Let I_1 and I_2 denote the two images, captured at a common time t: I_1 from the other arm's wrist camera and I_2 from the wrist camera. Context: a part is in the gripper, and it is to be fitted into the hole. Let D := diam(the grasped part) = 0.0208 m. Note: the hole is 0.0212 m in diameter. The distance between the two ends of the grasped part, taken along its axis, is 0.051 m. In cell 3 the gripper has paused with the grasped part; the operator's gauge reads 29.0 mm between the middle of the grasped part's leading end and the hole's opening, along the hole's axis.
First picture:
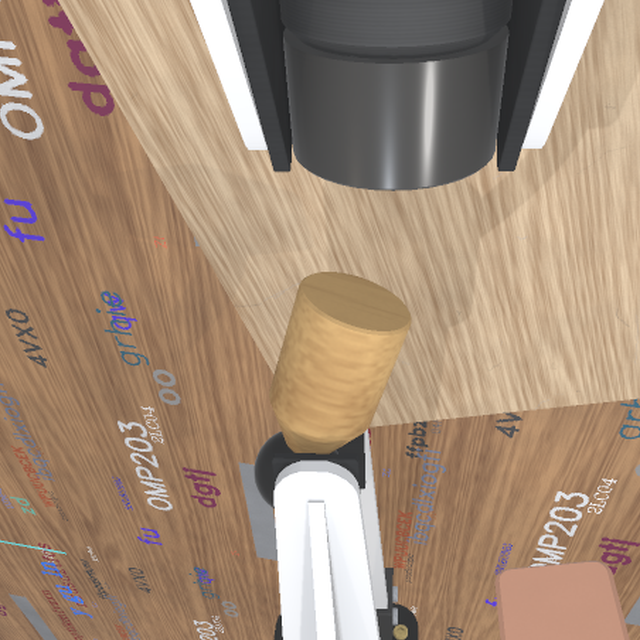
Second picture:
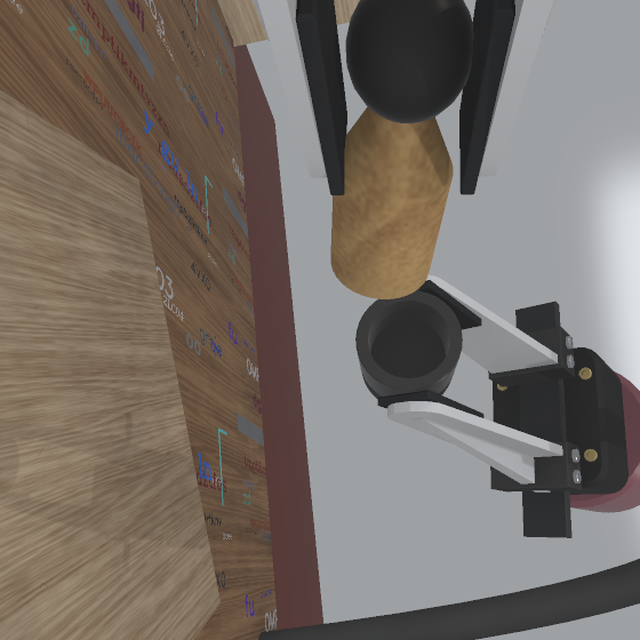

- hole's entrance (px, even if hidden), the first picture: (393, 147)
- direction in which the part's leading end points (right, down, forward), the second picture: [-0.09, 0.52, 0.85]
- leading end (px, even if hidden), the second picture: (380, 263)
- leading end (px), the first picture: (357, 300)

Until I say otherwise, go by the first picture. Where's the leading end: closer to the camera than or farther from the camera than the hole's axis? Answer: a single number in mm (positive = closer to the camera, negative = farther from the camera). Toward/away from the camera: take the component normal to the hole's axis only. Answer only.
-6.9
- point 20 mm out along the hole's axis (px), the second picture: (410, 308)

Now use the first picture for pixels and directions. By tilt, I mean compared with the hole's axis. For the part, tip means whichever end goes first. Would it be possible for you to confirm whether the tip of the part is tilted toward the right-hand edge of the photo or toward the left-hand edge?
It is tilted toward the right-hand edge.
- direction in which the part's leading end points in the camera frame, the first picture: [0.30, -0.75, -0.58]
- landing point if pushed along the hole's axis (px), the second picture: (383, 316)

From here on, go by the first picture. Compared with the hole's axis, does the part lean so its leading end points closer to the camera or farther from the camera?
farther

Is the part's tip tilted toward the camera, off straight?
No.
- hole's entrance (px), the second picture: (408, 338)
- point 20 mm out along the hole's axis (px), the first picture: (392, 275)
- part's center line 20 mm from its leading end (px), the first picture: (326, 390)
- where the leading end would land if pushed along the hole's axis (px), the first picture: (351, 129)

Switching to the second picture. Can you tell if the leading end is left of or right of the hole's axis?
left

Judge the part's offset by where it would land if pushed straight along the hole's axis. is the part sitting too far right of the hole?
no
